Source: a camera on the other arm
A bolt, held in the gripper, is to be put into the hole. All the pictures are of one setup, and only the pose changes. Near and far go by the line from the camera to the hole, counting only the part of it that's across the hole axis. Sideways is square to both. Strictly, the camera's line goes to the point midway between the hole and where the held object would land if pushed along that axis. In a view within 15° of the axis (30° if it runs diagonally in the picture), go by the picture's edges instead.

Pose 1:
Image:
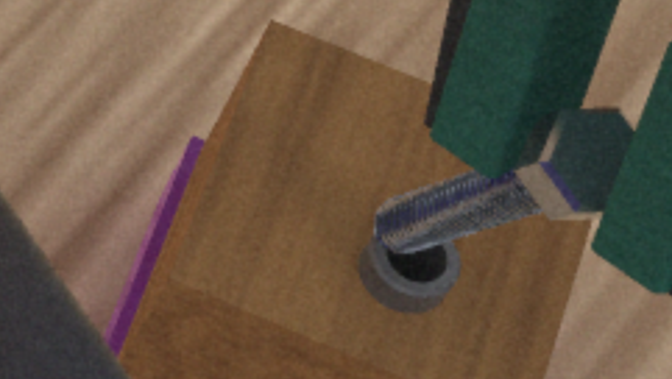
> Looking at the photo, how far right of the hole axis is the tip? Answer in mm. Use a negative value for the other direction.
-3.1

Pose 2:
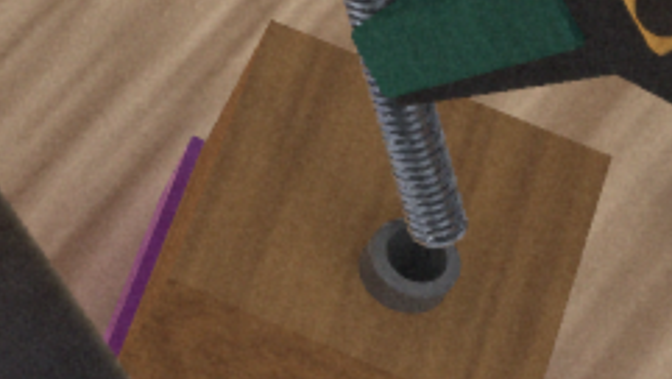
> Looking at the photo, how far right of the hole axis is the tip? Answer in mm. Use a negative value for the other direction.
+0.3

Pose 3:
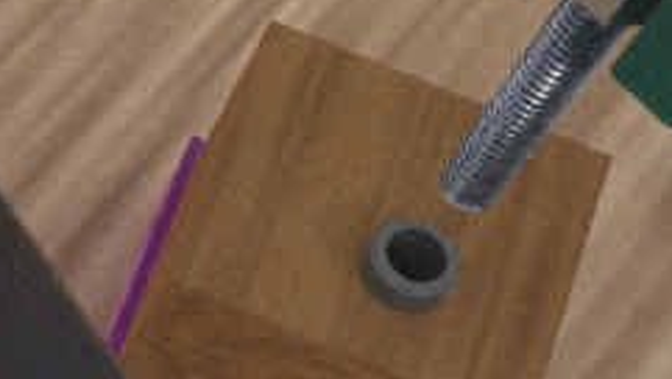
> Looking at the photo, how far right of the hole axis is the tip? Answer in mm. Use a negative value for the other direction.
0.0

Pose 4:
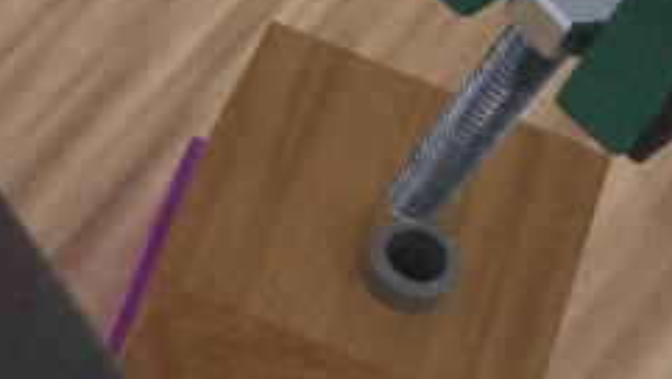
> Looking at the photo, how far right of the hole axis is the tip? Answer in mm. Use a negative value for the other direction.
-3.5

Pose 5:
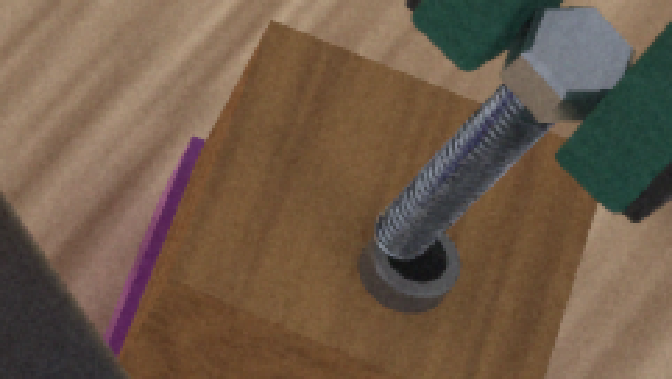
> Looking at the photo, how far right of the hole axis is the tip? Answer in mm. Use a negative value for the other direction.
-2.5

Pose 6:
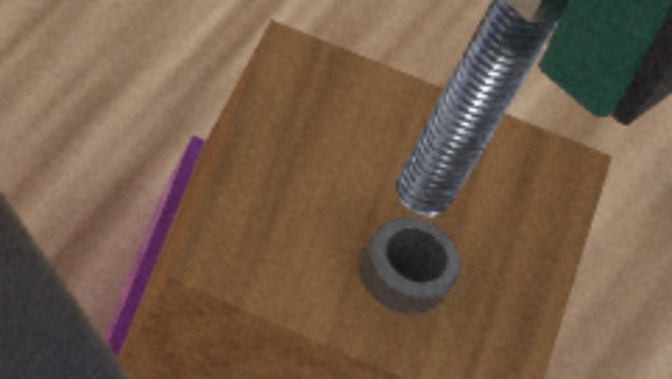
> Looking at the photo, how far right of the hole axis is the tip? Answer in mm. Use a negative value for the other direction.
-3.1
